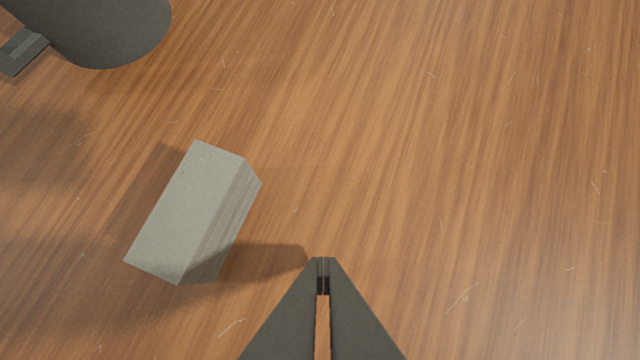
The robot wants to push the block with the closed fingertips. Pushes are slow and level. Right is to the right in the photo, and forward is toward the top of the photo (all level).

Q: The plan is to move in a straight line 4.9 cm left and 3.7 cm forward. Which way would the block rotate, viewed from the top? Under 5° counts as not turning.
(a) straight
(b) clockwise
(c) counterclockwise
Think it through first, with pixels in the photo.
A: The push goes from (323, 264) to (223, 187).
In the photo, it goes mostly left.
The center of mass is at (205, 215). Projected to the push's height, it's at (209, 217).
The push's line passes above the center of mass.
Pushing left, above the center of mass, turns it counterclockwise.
Answer: c

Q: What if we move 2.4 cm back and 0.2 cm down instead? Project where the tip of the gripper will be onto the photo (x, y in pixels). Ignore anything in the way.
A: (323, 323)

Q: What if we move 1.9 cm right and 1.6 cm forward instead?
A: (363, 228)
